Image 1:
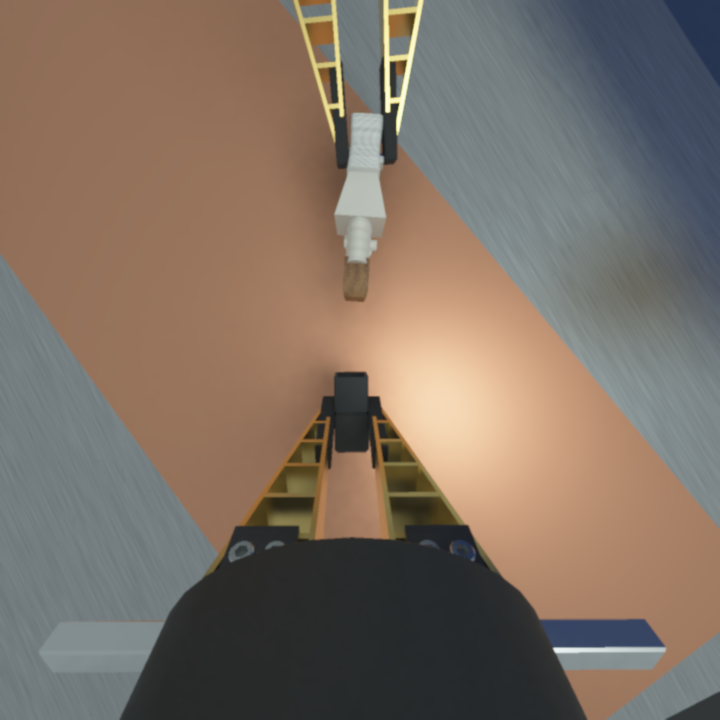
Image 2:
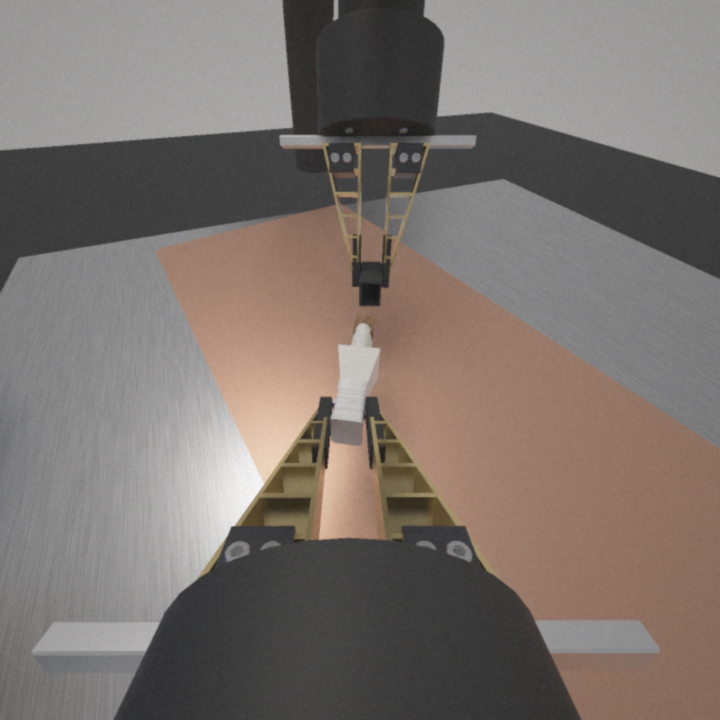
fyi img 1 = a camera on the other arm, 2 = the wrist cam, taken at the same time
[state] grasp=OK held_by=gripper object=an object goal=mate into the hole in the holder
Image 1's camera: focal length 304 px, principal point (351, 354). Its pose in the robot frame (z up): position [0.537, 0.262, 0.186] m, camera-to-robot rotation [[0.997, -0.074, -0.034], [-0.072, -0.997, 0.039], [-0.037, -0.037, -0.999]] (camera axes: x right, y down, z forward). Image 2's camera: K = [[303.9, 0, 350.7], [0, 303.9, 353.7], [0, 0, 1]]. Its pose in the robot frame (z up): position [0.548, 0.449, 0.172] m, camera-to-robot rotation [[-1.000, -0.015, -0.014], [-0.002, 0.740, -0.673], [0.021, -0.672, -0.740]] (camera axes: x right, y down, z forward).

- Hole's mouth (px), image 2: (370, 294)
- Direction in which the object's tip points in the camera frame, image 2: [0.14, -0.70, 0.70]
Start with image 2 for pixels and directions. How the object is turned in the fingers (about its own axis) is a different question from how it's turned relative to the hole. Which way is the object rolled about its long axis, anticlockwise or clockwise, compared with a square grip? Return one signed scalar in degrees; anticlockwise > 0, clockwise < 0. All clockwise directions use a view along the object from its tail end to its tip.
+1
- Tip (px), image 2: (365, 323)
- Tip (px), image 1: (354, 299)
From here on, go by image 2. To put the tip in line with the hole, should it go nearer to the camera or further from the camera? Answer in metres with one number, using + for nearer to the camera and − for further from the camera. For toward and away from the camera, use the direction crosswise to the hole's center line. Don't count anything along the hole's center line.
0.000
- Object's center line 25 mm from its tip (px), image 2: (361, 348)
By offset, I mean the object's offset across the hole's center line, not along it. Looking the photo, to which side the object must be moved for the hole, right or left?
Right
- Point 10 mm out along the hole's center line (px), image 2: (369, 301)
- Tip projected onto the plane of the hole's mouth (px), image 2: (367, 294)
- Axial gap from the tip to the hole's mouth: 0.038 m
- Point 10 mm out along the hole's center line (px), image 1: (350, 354)
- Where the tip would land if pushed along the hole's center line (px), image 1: (355, 374)
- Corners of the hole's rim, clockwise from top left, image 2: (360, 283), (379, 283), (378, 305), (360, 305)
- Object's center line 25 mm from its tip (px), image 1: (358, 249)
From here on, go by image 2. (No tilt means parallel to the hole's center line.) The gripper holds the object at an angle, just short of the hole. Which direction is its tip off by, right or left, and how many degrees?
Right, 4 degrees
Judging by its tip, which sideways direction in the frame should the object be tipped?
Left
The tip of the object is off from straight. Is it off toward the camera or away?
toward
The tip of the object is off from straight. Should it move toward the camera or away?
away
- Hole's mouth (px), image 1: (351, 374)
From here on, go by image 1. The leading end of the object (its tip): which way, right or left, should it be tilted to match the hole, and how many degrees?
Right, 4°
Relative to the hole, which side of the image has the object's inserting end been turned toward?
Left
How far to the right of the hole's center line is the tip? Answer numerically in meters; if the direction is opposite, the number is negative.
+0.002
